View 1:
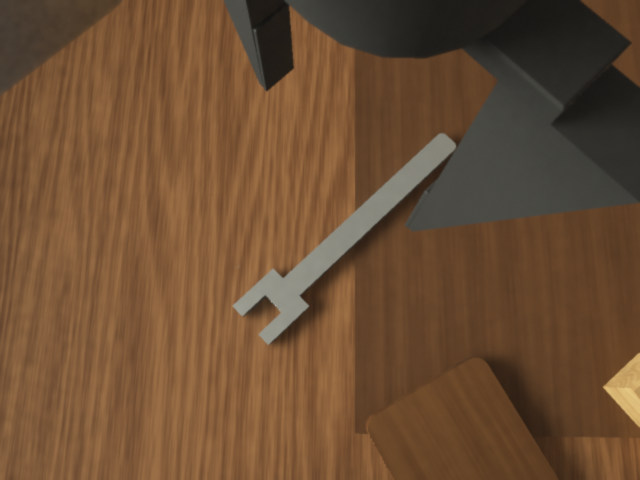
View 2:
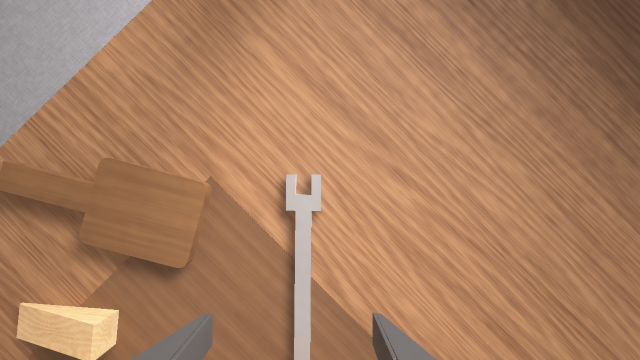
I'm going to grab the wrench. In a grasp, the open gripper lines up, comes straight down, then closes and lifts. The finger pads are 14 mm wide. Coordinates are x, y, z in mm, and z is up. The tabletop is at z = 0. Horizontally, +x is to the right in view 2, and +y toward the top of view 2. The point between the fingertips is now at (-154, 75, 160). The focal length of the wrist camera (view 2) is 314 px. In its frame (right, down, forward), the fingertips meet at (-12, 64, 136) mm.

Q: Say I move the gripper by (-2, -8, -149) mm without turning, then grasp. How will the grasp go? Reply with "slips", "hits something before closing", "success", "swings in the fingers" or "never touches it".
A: never touches it

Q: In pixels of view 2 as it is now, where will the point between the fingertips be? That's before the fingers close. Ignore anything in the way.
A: (302, 261)

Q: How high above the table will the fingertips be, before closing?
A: 11 mm
